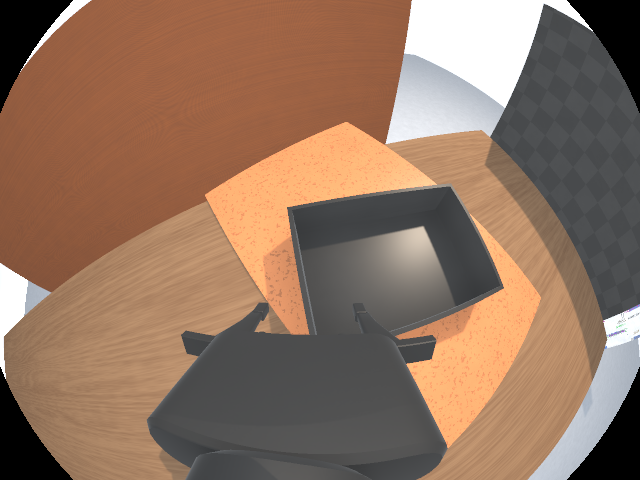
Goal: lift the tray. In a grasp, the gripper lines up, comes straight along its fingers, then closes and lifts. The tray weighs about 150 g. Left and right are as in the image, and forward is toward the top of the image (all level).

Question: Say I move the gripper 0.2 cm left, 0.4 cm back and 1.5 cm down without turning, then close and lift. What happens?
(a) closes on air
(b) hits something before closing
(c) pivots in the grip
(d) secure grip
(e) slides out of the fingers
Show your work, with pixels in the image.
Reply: Open fingertips: [270, 316] and [347, 317]
Their height above the table: 3.3 cm
Way in: clear.
The fingers overlap it by 1.8 cm from their tips.
Width at the pads: 0.6 cm
Once gripped, the pads press on it head-on.
Weight: about 150 g
Center of mass: [395, 263]
The pads can hold that.
Answer: d
